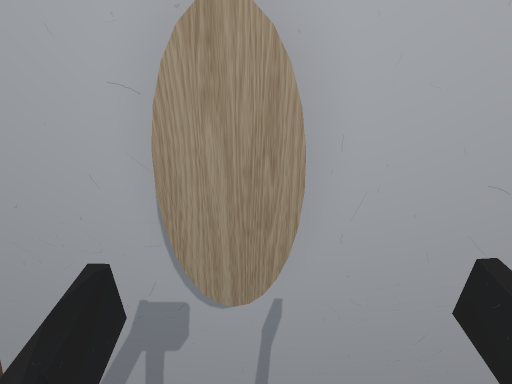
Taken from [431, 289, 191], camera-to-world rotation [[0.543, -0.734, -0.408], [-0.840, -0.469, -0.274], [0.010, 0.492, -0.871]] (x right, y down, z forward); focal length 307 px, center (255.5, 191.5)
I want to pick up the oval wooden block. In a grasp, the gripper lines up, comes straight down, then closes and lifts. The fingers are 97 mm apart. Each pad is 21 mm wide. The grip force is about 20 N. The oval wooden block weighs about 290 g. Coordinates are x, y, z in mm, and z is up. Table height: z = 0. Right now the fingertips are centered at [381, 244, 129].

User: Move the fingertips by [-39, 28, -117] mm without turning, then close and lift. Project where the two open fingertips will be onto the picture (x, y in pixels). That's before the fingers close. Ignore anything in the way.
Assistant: [124, 170] and [275, 168]

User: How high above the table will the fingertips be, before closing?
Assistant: 12 mm

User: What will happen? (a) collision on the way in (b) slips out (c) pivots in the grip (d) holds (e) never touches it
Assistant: a

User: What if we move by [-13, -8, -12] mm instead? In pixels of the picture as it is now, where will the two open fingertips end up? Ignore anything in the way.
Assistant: [141, 296] and [426, 292]

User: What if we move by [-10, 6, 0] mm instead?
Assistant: [86, 305] and [421, 300]
